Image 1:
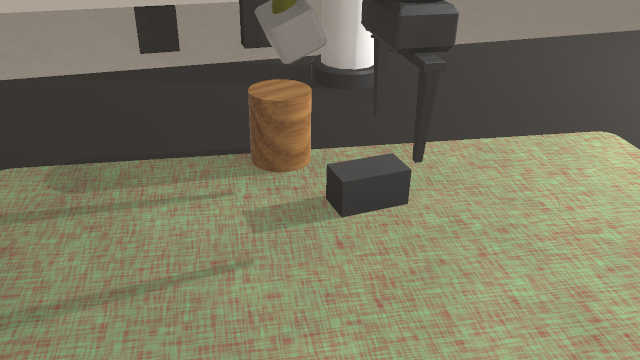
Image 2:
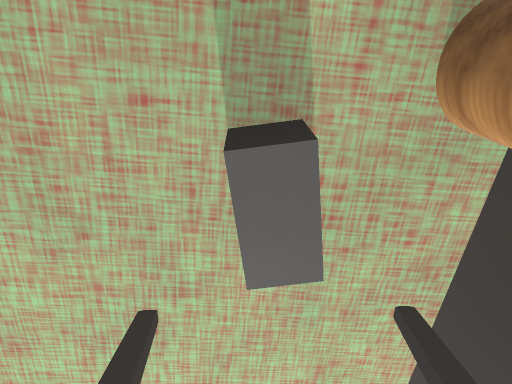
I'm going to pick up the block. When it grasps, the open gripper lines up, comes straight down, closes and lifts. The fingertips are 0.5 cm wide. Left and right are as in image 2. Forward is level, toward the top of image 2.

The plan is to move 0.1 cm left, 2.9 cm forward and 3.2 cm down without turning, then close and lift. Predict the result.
It's held firmly, and lifts cleanly.

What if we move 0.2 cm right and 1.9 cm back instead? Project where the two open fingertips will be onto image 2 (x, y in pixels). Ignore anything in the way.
[170, 358] and [389, 354]
